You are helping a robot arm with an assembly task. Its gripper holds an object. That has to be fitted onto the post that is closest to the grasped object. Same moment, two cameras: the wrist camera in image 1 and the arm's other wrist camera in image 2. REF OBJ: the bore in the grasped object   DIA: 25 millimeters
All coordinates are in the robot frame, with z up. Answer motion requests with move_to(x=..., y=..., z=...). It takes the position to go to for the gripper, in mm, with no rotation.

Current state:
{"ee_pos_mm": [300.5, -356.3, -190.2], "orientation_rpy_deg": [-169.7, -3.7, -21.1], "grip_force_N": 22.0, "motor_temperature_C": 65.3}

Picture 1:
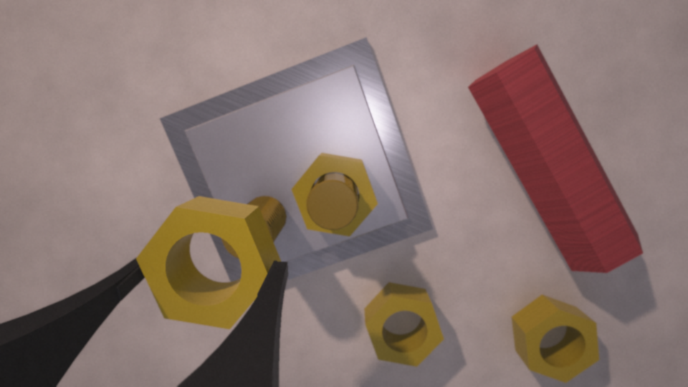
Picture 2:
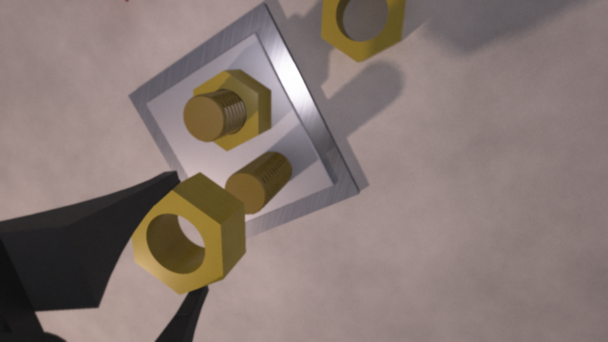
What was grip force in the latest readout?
22.0 N
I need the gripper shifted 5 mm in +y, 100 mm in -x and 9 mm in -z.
move_to(x=200.5, y=-351.3, z=-199.2)
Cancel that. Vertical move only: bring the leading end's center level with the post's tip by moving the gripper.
move_to(x=300.5, y=-356.3, z=-223.4)
